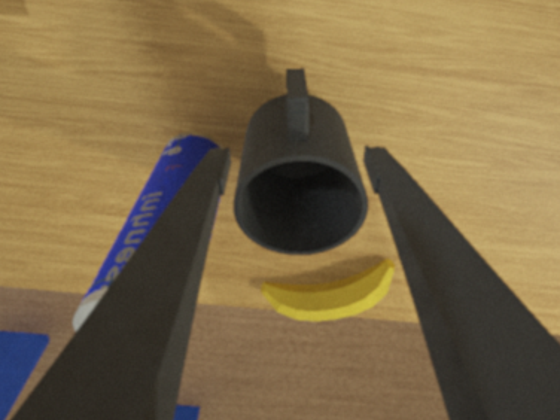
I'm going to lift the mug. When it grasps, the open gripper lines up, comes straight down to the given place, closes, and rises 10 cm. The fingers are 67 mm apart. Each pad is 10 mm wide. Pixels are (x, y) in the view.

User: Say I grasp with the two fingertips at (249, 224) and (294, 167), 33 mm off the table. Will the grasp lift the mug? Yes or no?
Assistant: Yes
